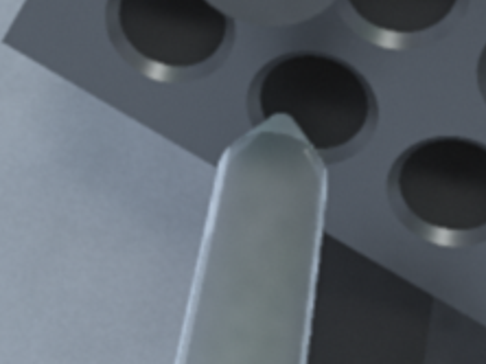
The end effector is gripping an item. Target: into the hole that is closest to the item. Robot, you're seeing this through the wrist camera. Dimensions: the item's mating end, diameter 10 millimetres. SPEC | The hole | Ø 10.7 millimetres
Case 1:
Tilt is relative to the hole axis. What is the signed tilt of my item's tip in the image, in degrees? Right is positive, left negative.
-4°

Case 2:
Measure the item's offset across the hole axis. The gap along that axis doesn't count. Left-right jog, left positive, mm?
-2.3 mm

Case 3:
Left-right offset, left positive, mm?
2.3 mm

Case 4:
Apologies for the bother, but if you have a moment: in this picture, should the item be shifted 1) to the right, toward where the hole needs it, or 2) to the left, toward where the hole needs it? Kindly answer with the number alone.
1
